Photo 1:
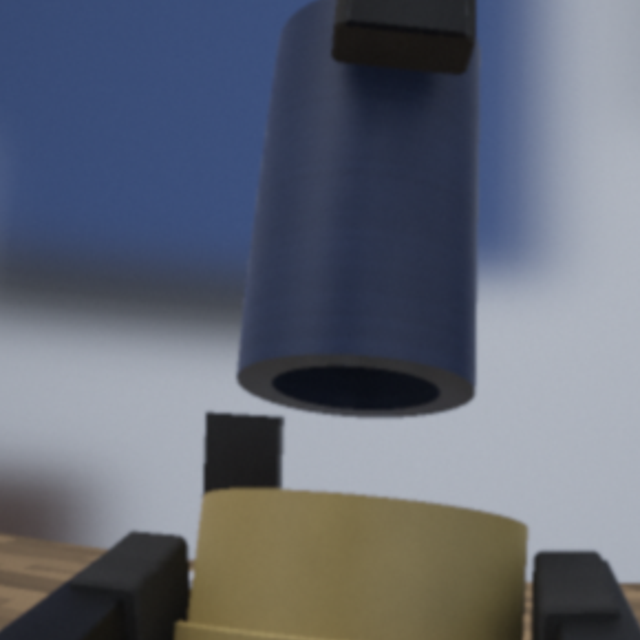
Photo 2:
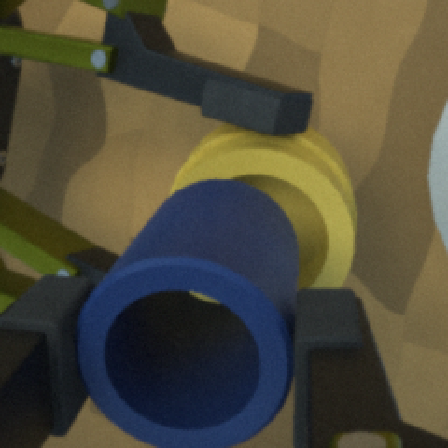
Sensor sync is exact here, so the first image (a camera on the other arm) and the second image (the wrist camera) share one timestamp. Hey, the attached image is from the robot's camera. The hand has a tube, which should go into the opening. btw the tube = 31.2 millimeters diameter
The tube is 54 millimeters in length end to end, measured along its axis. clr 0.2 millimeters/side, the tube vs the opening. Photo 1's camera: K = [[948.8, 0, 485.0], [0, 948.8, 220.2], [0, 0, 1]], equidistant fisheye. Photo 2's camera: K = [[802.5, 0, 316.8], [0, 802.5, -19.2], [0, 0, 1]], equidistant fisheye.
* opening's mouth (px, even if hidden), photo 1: [364, 519]
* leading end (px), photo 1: [356, 390]
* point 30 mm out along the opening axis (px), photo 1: [384, 307]
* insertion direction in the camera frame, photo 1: [-0.05, 0.90, -0.44]
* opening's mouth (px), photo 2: [256, 242]
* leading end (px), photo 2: [221, 253]
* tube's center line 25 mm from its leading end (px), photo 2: [206, 294]
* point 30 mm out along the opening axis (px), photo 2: [246, 293]
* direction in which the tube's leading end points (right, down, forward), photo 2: [-0.01, 0.04, 1.00]
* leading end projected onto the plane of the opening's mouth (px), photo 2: [229, 229]
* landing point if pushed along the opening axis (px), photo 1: [344, 511]

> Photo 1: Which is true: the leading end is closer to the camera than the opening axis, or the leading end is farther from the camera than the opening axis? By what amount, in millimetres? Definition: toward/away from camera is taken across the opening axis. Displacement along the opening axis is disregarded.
6 mm closer

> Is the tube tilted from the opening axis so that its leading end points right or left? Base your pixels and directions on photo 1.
right

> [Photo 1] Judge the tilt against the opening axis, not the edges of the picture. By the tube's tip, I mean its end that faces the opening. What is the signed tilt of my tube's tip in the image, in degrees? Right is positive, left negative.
2°
